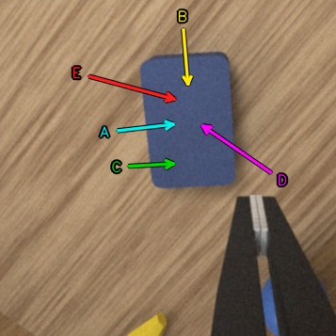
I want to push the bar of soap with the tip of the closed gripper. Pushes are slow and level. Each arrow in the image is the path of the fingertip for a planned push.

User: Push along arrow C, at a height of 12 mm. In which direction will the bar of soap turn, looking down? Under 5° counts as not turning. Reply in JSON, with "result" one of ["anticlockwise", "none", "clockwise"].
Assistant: {"result": "anticlockwise"}
